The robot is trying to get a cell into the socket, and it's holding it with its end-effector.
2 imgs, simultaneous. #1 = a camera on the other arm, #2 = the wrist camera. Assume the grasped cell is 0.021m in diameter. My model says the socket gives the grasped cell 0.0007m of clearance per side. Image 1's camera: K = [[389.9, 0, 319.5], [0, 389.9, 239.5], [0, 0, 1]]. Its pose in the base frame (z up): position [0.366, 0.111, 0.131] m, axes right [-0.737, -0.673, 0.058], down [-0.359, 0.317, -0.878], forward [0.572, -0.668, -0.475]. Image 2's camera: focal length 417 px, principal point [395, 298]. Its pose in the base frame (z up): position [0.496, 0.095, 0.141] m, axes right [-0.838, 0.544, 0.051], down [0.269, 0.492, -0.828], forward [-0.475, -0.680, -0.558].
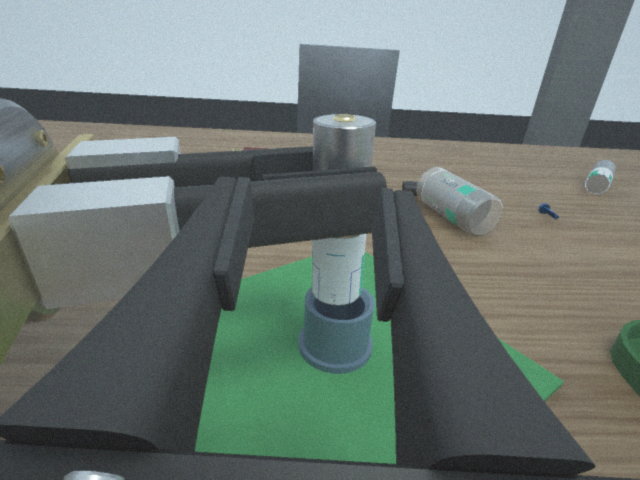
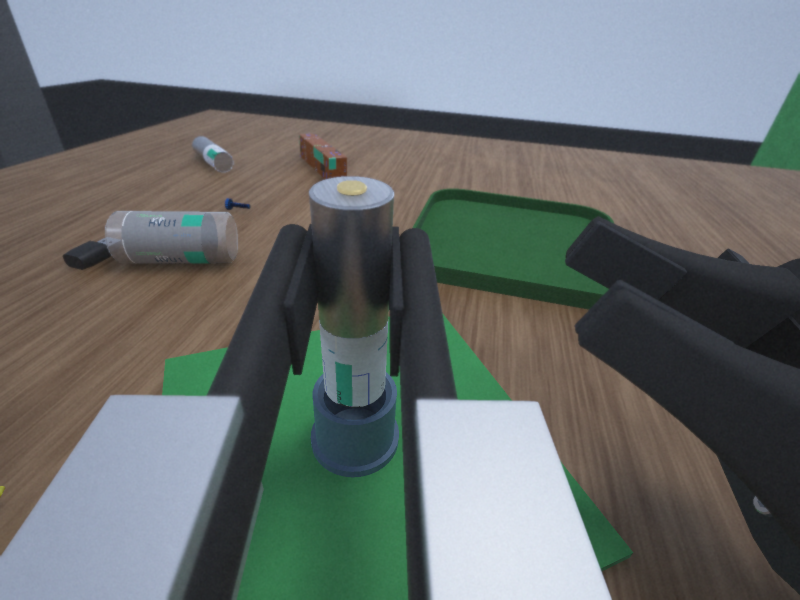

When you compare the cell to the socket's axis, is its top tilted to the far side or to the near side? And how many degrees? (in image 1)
0.5° to the near side
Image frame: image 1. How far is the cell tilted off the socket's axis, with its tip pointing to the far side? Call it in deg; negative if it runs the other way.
0.5
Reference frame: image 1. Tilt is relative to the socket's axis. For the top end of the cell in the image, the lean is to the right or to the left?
left
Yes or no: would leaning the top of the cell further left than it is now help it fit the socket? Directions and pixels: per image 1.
no
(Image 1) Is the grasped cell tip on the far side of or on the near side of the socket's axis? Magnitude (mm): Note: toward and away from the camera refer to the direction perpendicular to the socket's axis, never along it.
1 mm to the near side
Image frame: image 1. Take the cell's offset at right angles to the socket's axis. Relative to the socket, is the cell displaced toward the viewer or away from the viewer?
Toward the viewer
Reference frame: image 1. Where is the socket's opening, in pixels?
[339, 299]
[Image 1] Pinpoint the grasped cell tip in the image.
[336, 289]
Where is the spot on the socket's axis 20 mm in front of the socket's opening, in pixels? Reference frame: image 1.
[343, 260]
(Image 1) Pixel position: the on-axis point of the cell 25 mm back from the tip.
[338, 237]
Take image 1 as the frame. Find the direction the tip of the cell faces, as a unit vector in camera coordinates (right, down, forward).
[-0.02, 0.88, 0.48]
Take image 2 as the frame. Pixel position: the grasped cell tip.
[355, 383]
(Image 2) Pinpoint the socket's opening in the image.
[355, 391]
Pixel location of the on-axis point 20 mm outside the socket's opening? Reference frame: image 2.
[354, 348]
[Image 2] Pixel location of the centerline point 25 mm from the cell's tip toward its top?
[354, 328]
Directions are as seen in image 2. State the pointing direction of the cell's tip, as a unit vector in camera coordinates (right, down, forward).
[-0.05, 0.81, 0.59]
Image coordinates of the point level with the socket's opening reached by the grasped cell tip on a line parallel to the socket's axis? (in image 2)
[355, 395]
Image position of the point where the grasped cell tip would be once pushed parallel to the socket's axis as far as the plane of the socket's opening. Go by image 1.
[335, 300]
